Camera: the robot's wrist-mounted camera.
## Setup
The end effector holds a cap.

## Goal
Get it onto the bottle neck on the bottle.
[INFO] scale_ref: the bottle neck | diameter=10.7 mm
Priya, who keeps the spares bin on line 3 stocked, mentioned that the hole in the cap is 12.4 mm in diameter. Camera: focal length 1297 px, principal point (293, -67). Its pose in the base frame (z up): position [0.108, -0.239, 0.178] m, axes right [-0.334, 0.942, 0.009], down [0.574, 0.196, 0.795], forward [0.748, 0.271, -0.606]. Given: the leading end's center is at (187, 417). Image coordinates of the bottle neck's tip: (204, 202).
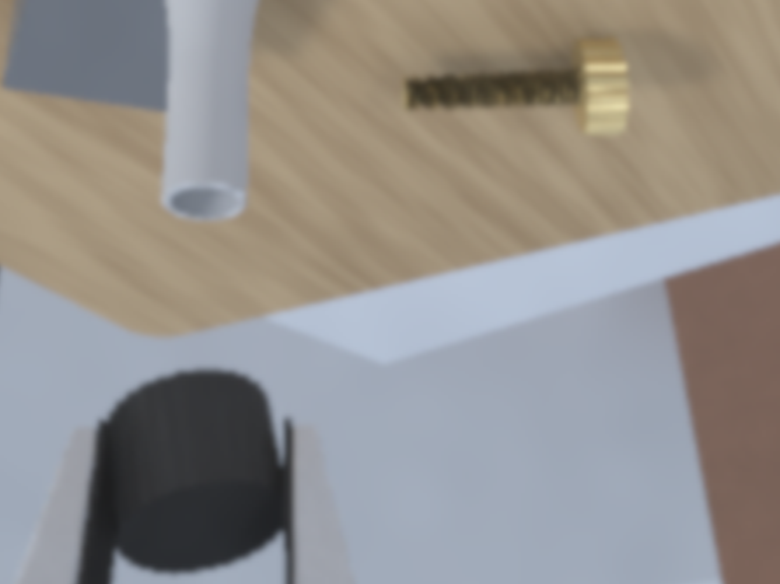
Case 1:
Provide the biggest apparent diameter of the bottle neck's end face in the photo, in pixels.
85
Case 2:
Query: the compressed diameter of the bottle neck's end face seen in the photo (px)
37
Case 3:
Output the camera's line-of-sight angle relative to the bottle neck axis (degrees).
64
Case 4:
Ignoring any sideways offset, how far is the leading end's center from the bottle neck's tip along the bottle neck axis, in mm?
30.9 mm
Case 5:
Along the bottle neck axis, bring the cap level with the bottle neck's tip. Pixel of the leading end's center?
(198, 145)
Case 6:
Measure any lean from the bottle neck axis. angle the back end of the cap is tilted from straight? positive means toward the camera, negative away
+15°
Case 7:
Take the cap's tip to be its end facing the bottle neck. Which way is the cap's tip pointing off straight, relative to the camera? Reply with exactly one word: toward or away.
away
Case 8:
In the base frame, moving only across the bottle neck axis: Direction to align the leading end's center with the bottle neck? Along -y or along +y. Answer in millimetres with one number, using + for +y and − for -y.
5.0
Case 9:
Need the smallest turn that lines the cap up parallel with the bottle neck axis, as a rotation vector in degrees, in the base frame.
[6, 17, 0]
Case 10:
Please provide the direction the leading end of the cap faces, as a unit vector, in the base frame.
[0.29, -0.10, -0.95]
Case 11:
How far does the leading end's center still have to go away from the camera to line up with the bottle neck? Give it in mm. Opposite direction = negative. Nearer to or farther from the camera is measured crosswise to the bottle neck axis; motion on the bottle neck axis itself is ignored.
15.0
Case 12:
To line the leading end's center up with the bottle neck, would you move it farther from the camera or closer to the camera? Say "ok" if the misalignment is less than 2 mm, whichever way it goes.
farther
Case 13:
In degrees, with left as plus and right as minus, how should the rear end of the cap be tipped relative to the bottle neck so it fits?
+10°
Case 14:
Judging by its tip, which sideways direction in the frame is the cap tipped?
Left
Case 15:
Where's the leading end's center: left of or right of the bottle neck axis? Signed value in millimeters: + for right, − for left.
-1.0
